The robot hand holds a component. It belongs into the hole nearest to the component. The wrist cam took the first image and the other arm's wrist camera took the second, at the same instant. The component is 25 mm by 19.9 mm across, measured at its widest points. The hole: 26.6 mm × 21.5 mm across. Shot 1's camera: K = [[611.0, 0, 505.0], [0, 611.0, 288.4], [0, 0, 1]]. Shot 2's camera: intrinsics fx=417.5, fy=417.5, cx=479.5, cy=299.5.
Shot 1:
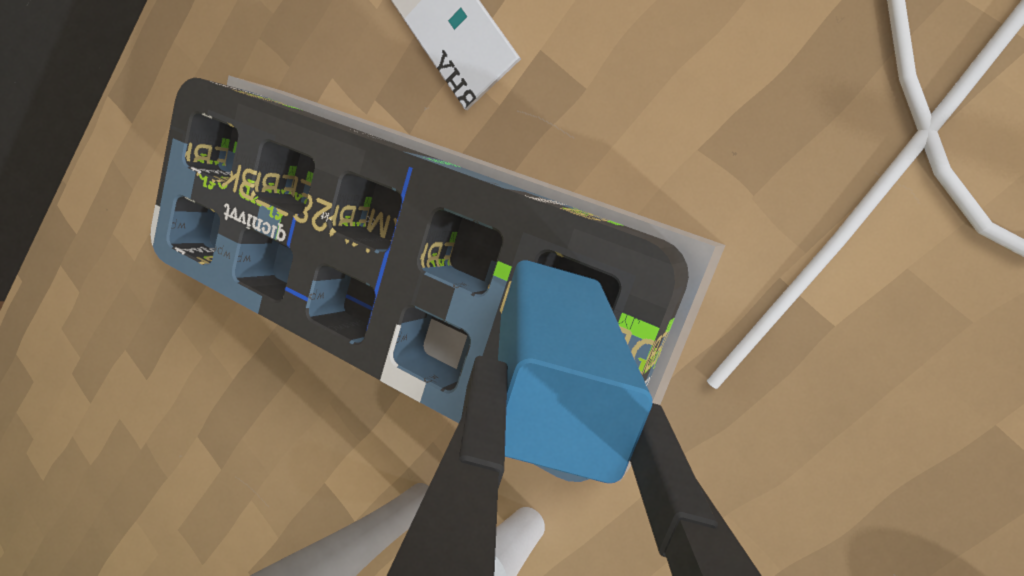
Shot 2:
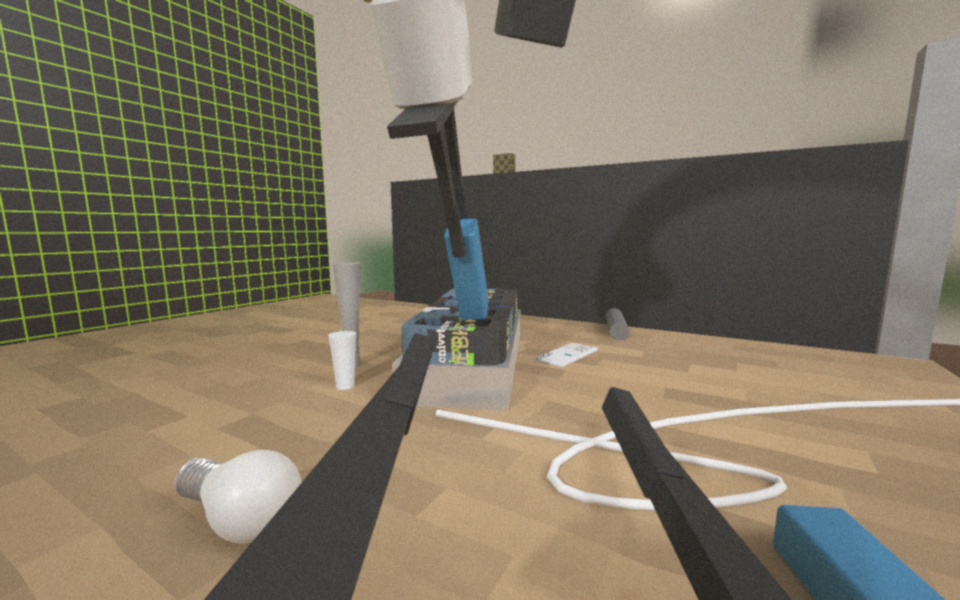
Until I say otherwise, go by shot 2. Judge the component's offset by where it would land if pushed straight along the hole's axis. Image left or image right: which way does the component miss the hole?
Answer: Image left
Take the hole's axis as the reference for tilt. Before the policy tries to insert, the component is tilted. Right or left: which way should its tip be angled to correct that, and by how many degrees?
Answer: Left, 7 degrees
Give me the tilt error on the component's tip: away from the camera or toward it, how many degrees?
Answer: Away from the camera, 26°
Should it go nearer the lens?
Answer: Yes
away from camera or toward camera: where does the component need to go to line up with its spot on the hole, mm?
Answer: toward camera, 2.0 mm
